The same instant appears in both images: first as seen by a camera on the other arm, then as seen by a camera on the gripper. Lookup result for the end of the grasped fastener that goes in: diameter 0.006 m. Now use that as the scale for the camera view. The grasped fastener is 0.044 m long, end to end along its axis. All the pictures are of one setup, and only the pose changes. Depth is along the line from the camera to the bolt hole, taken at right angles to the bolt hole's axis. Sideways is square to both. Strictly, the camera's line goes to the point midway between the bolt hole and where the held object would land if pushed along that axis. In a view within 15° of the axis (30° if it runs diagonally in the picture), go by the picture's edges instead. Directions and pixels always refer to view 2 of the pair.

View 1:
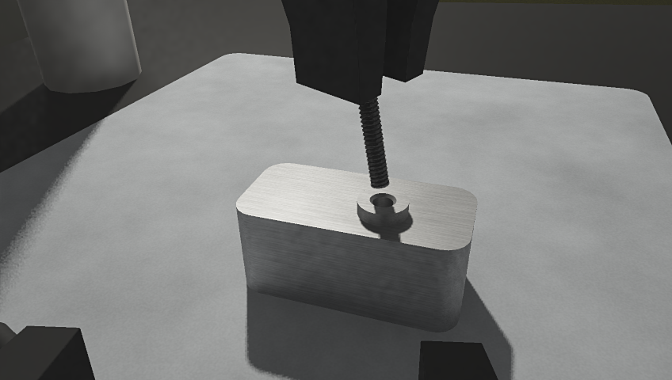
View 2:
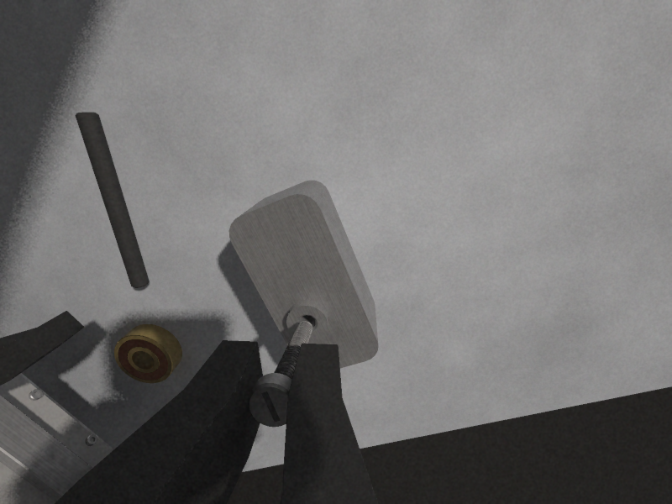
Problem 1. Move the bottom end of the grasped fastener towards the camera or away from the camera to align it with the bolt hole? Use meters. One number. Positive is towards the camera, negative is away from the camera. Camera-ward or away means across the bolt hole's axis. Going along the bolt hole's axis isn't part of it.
-0.0013
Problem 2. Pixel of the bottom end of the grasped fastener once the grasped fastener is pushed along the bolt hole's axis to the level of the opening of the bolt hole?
(307, 320)
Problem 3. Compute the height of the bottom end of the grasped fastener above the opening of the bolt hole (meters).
0.0048

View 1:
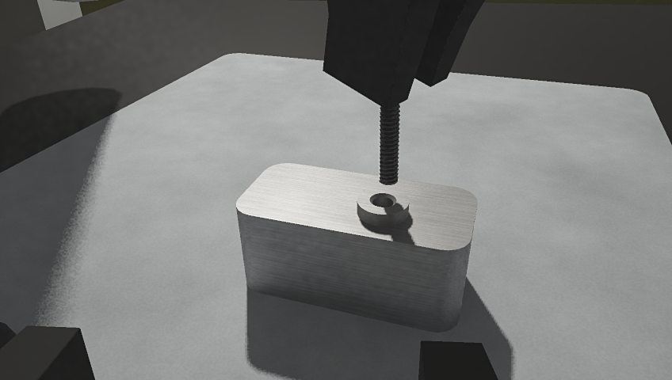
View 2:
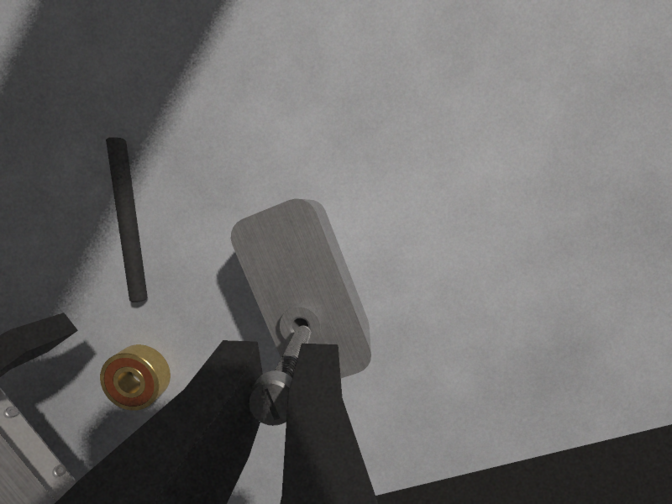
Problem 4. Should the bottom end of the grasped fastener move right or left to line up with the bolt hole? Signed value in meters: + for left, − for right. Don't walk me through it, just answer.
0.0022
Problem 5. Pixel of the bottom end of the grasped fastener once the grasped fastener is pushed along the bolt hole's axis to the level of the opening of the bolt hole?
(306, 327)
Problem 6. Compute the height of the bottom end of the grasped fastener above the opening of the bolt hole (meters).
0.0056

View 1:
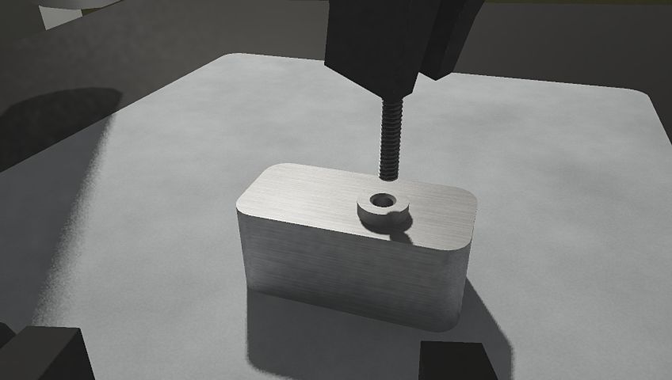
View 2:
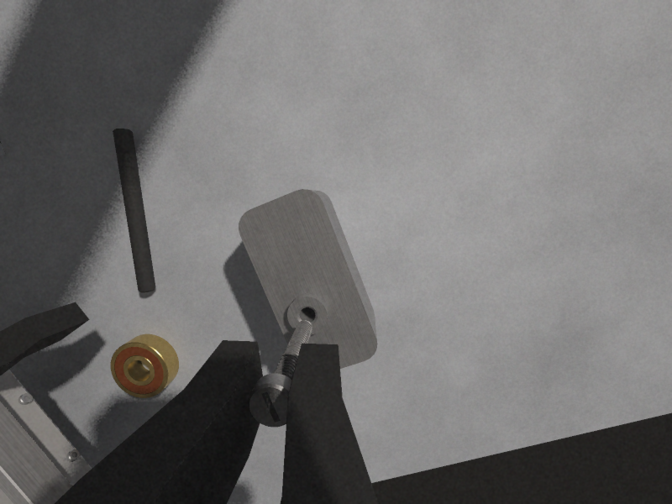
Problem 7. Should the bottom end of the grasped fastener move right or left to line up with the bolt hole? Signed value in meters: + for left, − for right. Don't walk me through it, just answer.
0.0010
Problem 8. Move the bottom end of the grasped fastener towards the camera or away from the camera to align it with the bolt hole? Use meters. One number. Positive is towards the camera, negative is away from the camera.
0.0008
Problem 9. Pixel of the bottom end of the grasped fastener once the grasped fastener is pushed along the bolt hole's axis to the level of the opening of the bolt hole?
(308, 318)
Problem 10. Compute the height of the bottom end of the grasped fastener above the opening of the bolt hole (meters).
0.0082
